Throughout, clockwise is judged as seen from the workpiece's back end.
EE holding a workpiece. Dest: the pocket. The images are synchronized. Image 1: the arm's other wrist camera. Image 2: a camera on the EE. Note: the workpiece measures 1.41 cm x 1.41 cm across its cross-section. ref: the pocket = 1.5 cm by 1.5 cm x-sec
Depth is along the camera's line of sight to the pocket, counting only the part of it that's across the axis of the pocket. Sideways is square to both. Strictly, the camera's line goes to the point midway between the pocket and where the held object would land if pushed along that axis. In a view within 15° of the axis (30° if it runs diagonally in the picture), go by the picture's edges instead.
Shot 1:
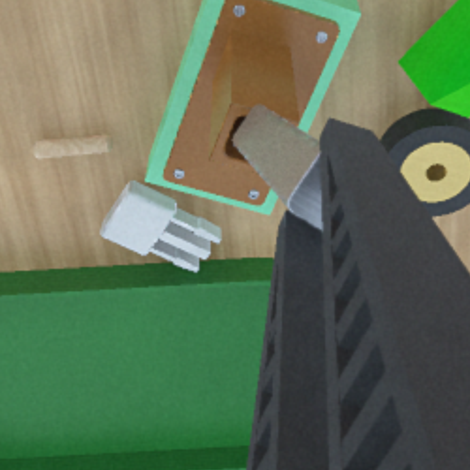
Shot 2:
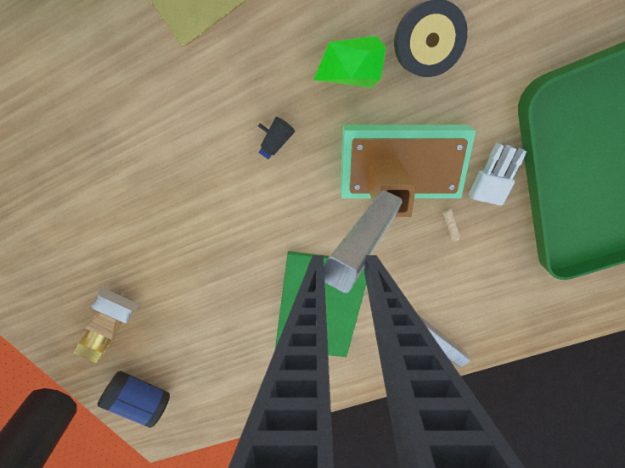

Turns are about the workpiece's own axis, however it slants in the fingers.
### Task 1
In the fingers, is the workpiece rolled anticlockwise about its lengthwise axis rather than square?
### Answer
No
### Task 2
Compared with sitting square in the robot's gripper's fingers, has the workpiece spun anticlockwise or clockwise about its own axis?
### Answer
Clockwise
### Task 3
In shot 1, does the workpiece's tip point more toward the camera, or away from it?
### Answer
Away
